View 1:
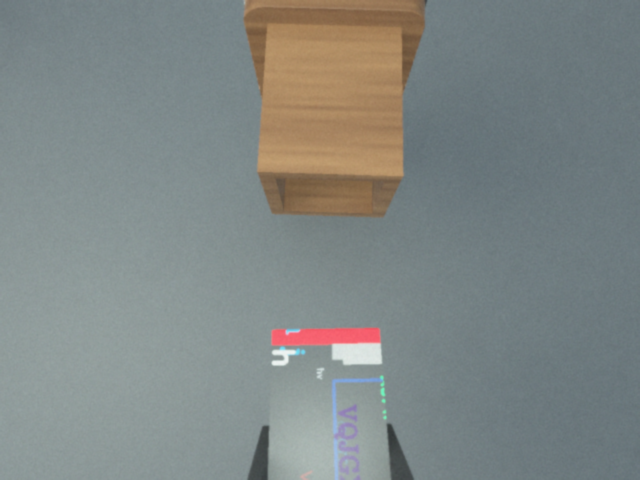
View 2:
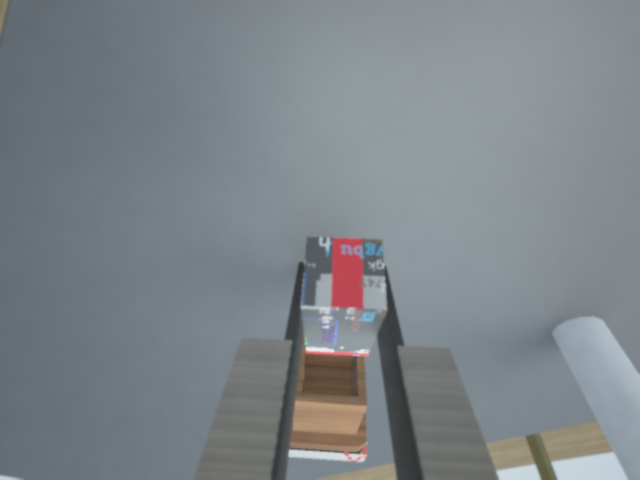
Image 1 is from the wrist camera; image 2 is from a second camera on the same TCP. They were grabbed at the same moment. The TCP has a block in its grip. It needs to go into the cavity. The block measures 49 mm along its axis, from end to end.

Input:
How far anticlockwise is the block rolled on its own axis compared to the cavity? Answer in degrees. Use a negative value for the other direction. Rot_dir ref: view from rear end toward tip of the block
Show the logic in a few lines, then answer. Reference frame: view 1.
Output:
Across its tip, its midline runs from (276, 342) to (373, 341)
Matched to the cavity, that would run from (276, 342) to (373, 341)
So it's rolled about 0°
So: 0

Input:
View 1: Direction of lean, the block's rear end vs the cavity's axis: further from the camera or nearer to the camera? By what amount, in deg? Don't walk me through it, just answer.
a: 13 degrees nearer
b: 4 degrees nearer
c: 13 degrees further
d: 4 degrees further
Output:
a

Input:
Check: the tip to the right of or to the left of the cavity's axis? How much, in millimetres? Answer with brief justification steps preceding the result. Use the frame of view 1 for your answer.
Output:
Tip at (325, 341), cavity at (328, 197)
Gap along the axis ≈ 39.6 mm
Pushed straight in, it lands at (329, 197)
Its miss has a component of 0.6 px to the right
Scale that way ≈ 3.55 px/mm
Offset = 0.6 / 3.55 = 0.2 mm
So: Right, 0.2 mm

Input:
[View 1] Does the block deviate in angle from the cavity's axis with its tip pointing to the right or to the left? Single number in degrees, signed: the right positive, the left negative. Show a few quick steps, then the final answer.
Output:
Tip at (325, 341)
30 mm back along its center line: (328, 470)
If it were straight, that would be at (321, 466)
The difference has a component of 6.5 px to the right
At about 4.19 px/mm, that's 6.5 / 4.19 = 1.6 mm
Its rear end leans asin(1.6 / 30) = 3° that way, so its tip points to the left
So: -3

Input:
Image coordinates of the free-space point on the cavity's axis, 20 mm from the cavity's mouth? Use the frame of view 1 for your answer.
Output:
(326, 267)

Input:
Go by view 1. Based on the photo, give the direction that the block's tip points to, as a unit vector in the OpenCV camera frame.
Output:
[-0.02, -0.89, 0.45]

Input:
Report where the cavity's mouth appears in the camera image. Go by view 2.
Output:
(330, 367)

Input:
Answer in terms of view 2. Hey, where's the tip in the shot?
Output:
(337, 325)

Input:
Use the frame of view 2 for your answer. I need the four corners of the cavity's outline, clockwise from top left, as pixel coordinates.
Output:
(306, 341), (356, 345), (358, 396), (302, 392)

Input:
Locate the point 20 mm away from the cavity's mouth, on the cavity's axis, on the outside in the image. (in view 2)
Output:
(334, 347)

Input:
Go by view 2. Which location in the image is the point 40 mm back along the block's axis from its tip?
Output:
(342, 283)

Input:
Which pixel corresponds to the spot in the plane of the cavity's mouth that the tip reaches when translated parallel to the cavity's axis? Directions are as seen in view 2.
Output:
(330, 367)

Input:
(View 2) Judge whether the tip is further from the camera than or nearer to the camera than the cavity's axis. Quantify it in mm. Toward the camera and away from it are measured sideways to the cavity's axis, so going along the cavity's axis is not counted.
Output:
0.0 mm
